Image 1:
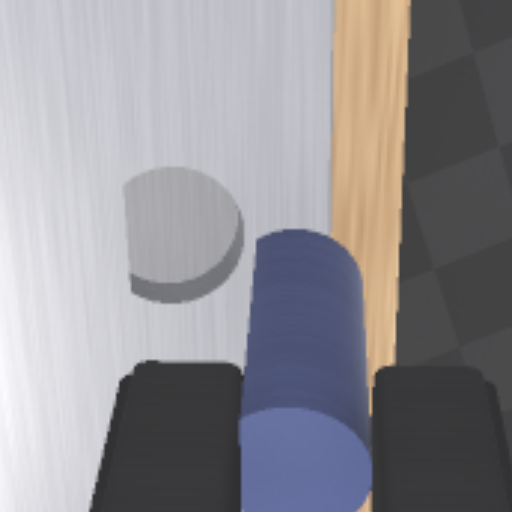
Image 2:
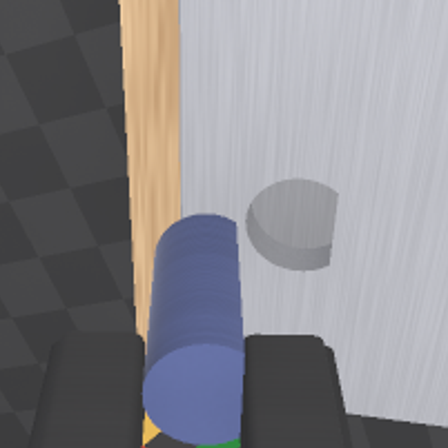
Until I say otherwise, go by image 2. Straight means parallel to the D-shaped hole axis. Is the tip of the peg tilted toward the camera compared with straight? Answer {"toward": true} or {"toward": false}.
{"toward": false}
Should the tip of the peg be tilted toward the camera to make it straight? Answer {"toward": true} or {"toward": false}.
{"toward": true}
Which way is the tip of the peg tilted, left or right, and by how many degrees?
Left, 9 degrees
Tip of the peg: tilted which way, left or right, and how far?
9° to the left
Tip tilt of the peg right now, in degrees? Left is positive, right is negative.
+9°
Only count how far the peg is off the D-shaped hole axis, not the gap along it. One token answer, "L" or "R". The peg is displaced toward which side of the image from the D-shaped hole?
L
